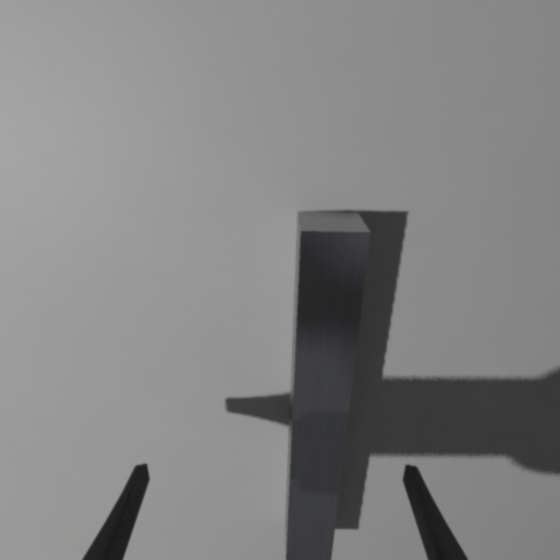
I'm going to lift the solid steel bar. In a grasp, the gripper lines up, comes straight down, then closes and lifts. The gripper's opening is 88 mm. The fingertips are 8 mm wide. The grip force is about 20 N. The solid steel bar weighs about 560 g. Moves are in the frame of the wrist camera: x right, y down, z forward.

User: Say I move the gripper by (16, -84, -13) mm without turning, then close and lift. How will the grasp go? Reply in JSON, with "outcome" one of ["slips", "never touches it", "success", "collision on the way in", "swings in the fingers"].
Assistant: {"outcome": "swings in the fingers"}

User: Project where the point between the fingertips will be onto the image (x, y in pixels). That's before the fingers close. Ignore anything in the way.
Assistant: (328, 223)

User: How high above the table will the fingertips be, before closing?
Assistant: 12 mm

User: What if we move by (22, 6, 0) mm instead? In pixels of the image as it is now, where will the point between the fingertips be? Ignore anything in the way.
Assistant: (338, 489)
